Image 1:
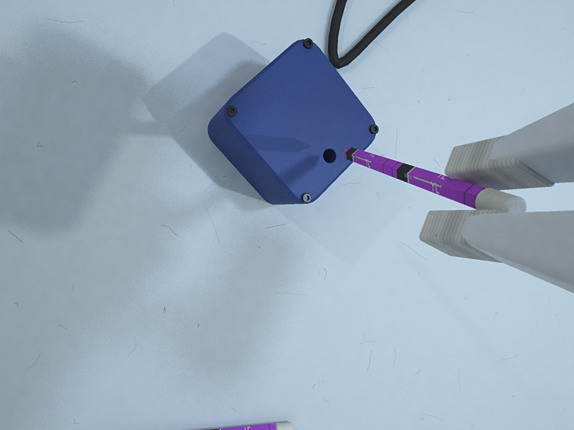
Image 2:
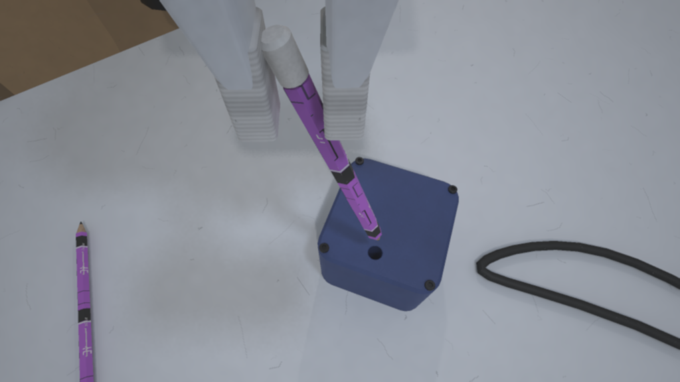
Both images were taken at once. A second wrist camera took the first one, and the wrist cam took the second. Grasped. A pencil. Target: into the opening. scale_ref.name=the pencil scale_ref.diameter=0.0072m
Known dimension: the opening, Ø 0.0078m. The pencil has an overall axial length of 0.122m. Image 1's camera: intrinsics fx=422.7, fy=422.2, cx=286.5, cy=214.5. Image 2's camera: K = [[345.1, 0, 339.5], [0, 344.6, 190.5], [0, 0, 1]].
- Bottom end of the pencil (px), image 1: (342, 151)
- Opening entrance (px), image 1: (329, 155)
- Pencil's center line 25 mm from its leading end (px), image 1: (362, 157)
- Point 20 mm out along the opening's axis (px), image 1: (347, 151)
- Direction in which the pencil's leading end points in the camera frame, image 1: [-0.23, -0.26, 0.94]
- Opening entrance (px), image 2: (375, 252)
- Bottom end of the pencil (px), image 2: (378, 239)
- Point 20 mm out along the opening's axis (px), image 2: (379, 239)
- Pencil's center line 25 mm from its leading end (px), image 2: (368, 220)
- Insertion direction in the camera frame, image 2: [-0.01, 0.48, 0.88]
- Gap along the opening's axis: 16.9 mm
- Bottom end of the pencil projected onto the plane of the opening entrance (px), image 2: (375, 251)
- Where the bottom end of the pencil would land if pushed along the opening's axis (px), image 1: (328, 155)

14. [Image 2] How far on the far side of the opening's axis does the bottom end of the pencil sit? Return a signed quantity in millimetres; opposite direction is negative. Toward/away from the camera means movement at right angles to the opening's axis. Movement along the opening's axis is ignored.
0.8

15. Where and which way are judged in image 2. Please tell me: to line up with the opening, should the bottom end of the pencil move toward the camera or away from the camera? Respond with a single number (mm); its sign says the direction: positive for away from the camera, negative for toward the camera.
-0.8

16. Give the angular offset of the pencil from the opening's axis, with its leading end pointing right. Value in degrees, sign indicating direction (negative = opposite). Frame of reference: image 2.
15

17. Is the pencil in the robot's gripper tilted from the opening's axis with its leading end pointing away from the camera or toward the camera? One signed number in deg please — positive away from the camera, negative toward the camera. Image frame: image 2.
6

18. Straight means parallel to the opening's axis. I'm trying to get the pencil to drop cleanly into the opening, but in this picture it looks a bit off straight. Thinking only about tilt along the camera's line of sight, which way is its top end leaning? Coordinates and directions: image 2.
Toward the camera

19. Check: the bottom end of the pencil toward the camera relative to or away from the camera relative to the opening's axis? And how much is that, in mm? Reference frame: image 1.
0.6 mm toward
